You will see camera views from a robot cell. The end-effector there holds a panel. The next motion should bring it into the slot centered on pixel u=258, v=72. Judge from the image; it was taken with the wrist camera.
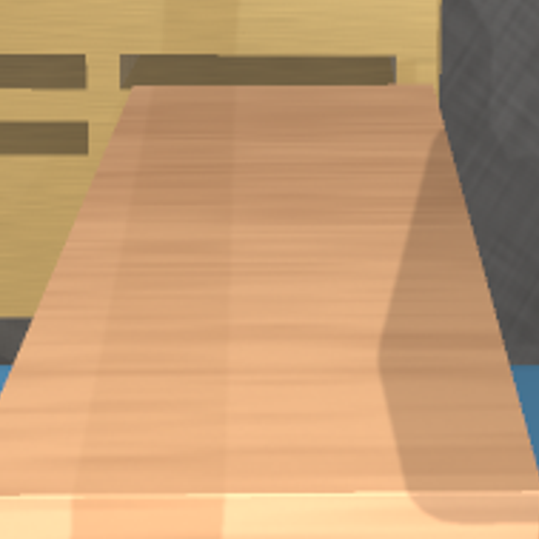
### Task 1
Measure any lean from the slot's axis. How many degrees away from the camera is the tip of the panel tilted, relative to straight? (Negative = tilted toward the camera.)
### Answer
-4°
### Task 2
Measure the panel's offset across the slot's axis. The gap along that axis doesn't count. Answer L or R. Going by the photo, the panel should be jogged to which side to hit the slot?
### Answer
L
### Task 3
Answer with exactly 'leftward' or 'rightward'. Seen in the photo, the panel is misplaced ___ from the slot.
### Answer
rightward
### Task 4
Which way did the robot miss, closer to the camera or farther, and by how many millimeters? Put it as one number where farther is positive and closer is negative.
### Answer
-2.6 mm
